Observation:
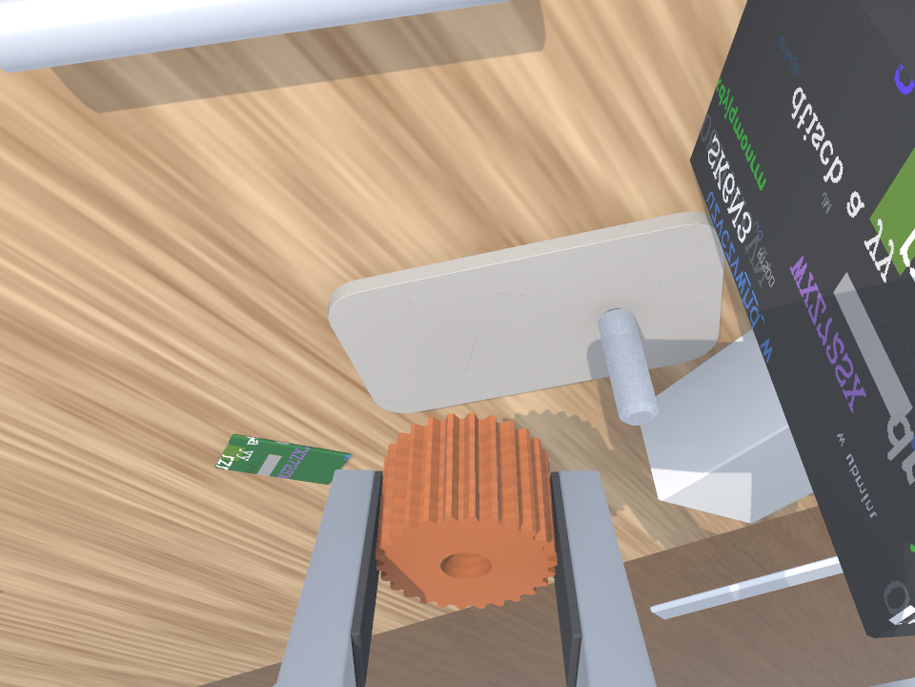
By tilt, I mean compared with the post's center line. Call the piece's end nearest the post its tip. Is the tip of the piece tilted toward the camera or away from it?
away
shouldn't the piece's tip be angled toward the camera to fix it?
yes
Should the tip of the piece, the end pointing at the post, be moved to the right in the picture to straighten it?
No
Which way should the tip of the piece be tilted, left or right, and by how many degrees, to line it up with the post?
Left, 4 degrees
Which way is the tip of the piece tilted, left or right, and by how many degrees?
Right, 4 degrees
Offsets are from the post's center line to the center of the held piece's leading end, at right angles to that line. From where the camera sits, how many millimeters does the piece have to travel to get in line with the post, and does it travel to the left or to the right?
37.7 mm, to the right
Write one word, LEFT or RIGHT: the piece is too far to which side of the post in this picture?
LEFT
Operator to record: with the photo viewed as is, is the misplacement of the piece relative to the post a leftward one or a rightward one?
Leftward
